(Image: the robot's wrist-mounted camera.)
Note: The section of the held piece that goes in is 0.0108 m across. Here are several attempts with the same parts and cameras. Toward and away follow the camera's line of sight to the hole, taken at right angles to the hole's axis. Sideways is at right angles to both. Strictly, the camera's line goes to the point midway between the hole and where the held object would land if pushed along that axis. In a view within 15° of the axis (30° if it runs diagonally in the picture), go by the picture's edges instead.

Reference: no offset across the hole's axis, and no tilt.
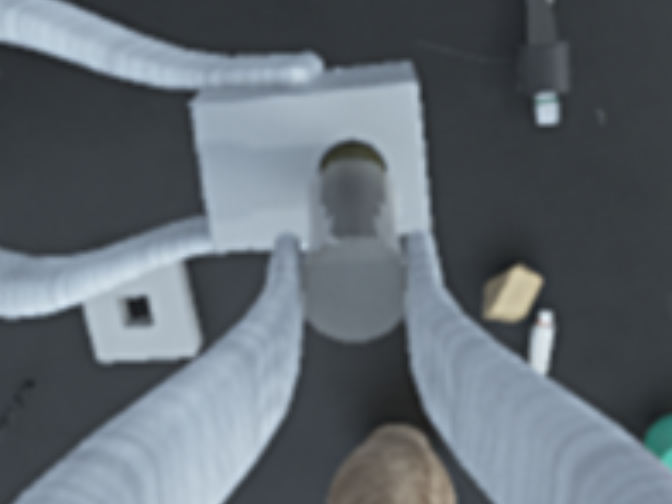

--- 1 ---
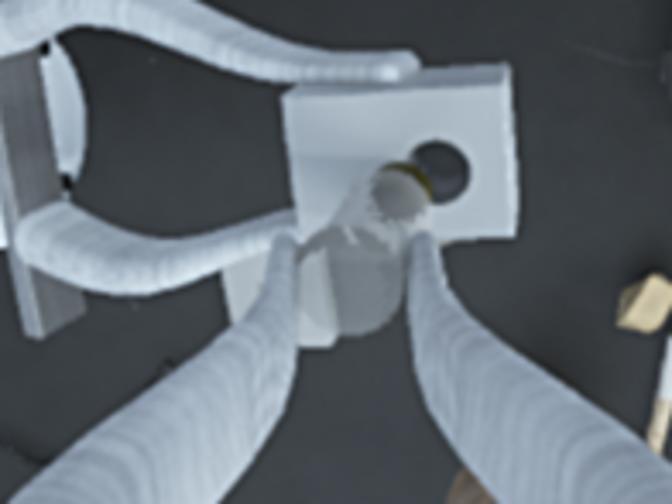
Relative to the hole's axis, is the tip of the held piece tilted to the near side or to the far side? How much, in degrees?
5° to the far side
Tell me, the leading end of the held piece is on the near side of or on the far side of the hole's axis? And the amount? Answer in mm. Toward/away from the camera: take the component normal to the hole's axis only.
5 mm to the far side
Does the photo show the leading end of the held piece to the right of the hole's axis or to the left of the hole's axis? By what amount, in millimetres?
4 mm left
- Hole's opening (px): [437, 172]
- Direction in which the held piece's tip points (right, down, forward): [0.22, -0.10, 0.97]

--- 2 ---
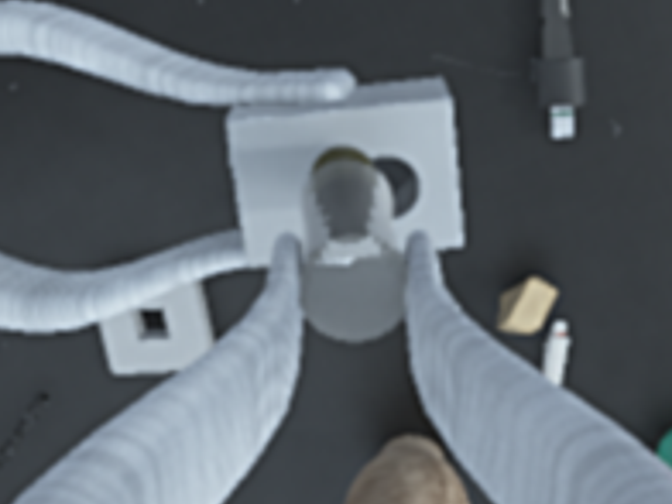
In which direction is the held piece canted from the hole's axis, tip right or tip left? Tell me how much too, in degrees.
2° left
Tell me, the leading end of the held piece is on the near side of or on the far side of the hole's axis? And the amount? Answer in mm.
3 mm to the near side
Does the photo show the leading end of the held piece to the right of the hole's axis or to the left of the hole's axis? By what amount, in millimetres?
7 mm left
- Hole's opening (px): [386, 188]
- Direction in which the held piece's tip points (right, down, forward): [0.00, -0.18, 0.98]
